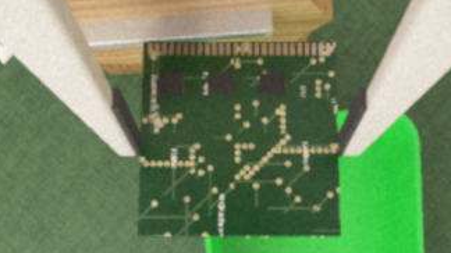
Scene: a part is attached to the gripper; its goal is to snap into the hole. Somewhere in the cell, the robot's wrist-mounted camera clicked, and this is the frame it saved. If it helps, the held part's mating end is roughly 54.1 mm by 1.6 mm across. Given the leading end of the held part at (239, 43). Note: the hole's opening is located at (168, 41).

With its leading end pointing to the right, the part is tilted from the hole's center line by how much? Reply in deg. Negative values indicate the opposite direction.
+4
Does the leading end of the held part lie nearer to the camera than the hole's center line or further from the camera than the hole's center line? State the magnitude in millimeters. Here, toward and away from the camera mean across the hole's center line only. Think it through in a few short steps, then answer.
Leading end at (239, 43), hole at (168, 41)
Gap along the axis ≈ 2.1 mm
Pushed straight in, it lands at (238, 35)
Its miss has a component of 2.2 px nearer to the camera
Scale that way ≈ 0.82 px/mm
Offset = 2.2 / 0.82 = 2.7 mm
Answer: nearer, 2.7 mm
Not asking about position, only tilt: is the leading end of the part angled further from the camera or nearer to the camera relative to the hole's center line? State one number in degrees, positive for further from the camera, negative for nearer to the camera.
+17
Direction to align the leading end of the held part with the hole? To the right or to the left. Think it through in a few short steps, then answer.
Leading end at (239, 43), hole at (168, 41)
Gap along the axis ≈ 2.1 mm
Pushed straight in, it lands at (238, 35)
Its miss has a component of 70.5 px to the right
Scale that way ≈ 3.52 px/mm
Offset = 70.5 / 3.52 = 20.0 mm
Answer: left
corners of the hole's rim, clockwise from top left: (70, 47), (266, 32), (266, 35), (74, 50)
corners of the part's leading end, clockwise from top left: (145, 41), (332, 41), (332, 44), (146, 44)
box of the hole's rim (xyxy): [70, 32, 266, 50]
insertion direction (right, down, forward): [-0.07, -0.99, -0.14]
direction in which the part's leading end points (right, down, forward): [0.00, -0.99, 0.16]
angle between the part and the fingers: 90°
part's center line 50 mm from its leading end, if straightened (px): (250, 218)
